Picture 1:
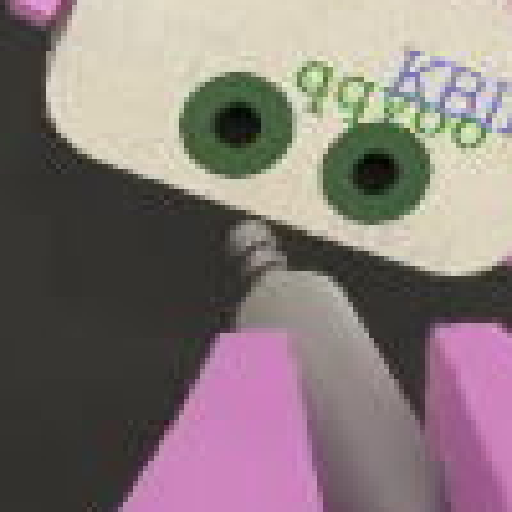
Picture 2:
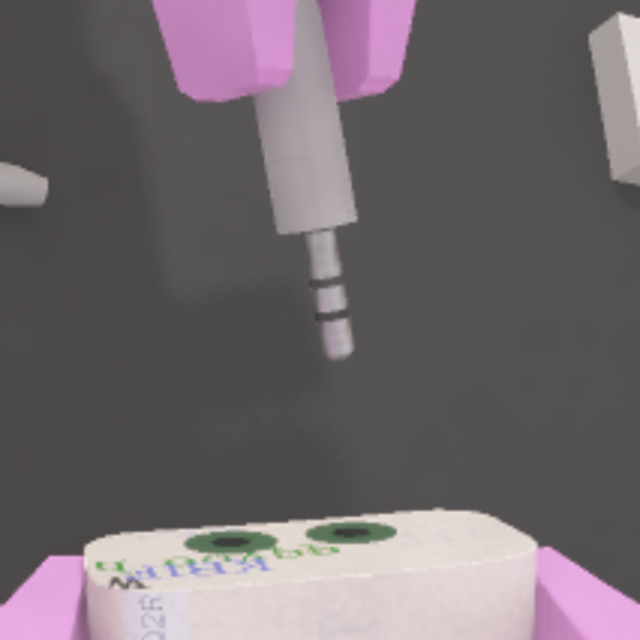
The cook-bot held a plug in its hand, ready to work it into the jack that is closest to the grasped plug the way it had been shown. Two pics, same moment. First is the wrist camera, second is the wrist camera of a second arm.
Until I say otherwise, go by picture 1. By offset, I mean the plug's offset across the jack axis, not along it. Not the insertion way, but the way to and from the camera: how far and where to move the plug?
1.6 mm closer to the camera
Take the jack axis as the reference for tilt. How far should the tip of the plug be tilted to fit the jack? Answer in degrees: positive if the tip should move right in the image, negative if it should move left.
+9°
